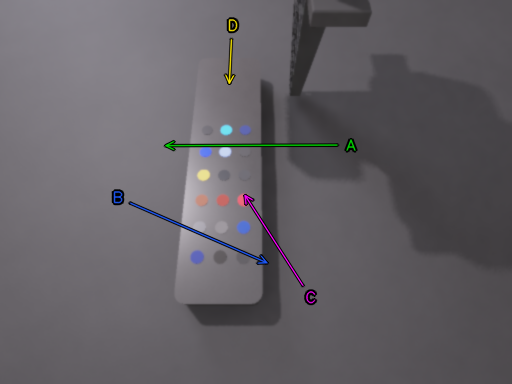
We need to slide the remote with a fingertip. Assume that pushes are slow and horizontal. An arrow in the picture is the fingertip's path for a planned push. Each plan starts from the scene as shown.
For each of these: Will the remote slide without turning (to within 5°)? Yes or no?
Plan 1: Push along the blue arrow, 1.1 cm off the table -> No
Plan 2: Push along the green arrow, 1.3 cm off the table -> No
